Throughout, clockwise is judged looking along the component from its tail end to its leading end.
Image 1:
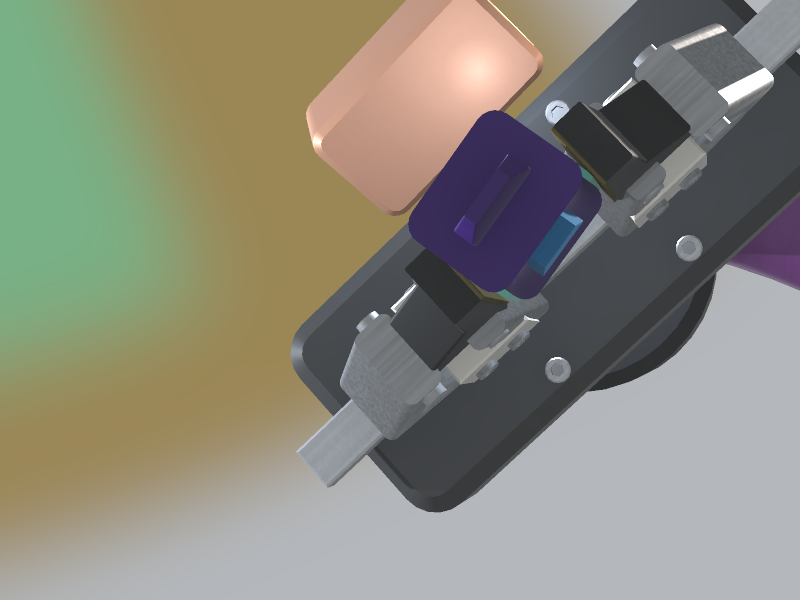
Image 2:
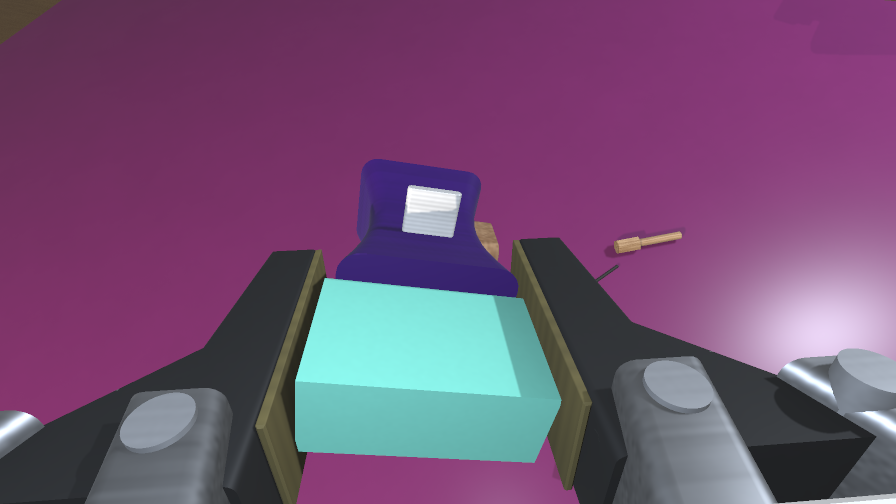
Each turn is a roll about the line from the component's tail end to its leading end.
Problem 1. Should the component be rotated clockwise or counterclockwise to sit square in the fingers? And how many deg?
11 deg counterclockwise
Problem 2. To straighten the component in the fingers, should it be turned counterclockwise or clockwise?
counterclockwise
